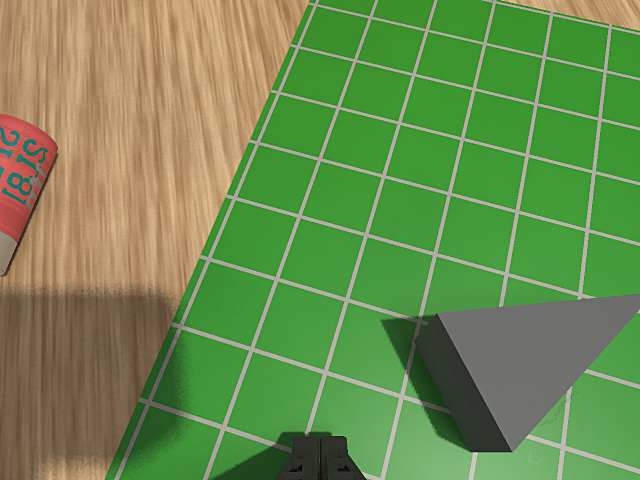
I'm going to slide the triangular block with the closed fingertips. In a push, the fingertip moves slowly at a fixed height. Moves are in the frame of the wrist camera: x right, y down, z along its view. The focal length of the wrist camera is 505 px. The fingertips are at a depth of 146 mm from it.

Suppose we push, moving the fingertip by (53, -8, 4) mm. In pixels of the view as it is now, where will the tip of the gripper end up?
(499, 419)

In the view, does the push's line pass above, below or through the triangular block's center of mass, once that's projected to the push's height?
Below it

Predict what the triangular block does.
It slides, and turns counterclockwise by about 30° (seen from above).

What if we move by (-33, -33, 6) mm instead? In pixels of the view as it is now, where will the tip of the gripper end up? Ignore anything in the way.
(209, 334)

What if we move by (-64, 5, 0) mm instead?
(98, 470)
